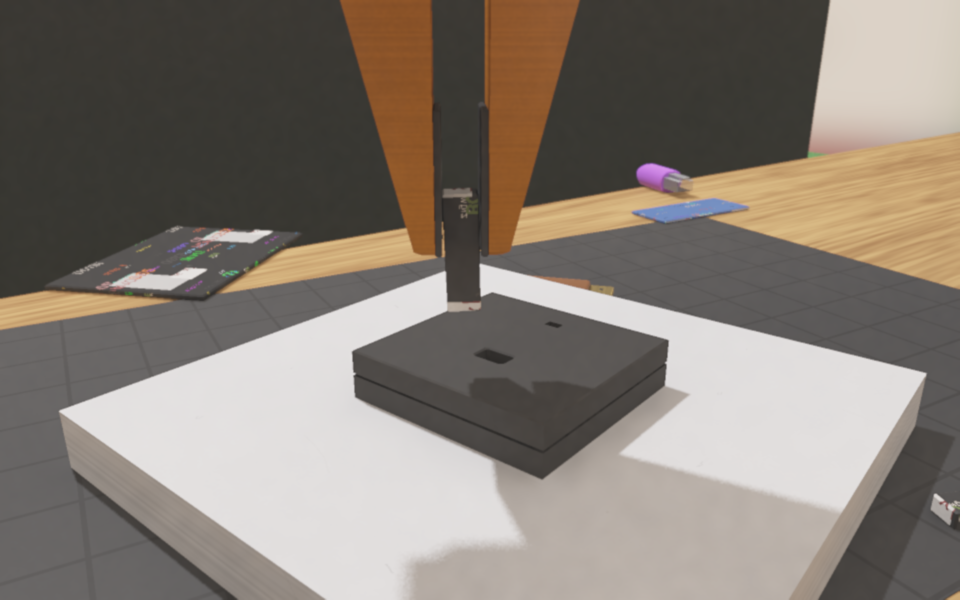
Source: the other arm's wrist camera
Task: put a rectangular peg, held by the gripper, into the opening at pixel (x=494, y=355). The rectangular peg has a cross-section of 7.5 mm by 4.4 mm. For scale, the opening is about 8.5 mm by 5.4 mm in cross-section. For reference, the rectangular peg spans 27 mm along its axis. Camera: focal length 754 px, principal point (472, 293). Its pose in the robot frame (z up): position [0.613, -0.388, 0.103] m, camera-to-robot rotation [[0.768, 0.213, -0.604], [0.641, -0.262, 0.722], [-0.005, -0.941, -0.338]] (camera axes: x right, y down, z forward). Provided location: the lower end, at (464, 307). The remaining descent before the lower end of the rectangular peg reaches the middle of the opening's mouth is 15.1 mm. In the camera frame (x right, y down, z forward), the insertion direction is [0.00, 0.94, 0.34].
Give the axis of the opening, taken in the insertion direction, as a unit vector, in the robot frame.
[0.00, 0.00, -1.00]
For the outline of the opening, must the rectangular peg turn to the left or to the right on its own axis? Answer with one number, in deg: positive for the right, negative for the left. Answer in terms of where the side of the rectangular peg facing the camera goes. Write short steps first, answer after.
Across its lower end, its midline runs from (449, 308) to (478, 306)
Matched to the opening, that would run from (452, 303) to (475, 311)
So it's rolled about 42° to the right
=> -42
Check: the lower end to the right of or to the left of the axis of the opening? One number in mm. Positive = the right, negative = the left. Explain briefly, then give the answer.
Lower end at (464, 307), opening at (494, 355)
Gap along the axis ≈ 15.1 mm
Pushed straight in, it lands at (464, 369)
Its miss has a component of 29.7 px to the left
Scale that way ≈ 4.31 px/mm
Offset = 29.7 / 4.31 = 6.9 mm
=> -6.9
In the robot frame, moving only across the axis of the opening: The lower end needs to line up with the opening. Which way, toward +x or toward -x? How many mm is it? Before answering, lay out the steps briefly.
Move to the right ≈ 6.9 mm, along [0.77, 0.63, 0.00]
Move further from the camera ≈ 7.7 mm, along [-0.63, 0.77, 0.00]
x: 6.9 × 0.77 + 7.7 × -0.63 = 0.5 mm
=> +x, 0.5 mm
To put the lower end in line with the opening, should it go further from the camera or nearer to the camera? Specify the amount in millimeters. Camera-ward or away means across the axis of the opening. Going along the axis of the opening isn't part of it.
Further, 7.7 mm
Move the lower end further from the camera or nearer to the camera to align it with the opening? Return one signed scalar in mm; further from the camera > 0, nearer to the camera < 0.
+7.7
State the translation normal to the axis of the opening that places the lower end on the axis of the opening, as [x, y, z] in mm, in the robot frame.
[0.4, 10.3, 0.0]
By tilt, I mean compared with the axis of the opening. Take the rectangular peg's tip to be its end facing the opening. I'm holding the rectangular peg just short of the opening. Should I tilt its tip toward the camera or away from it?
Toward the camera.
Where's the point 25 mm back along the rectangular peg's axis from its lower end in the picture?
(460, 199)
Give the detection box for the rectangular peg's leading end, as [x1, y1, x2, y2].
[449, 303, 479, 311]
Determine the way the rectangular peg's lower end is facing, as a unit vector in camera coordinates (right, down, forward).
[0.03, 0.89, 0.45]
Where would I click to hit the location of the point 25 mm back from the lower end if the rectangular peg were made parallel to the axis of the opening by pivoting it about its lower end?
(462, 195)
